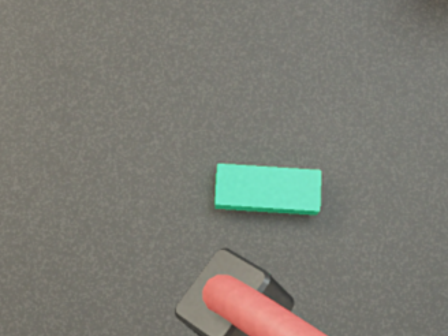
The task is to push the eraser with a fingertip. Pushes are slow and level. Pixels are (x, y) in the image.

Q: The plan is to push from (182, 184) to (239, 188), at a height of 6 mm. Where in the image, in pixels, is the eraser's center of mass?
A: (267, 189)

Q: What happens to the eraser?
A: It slides along with almost no turn.
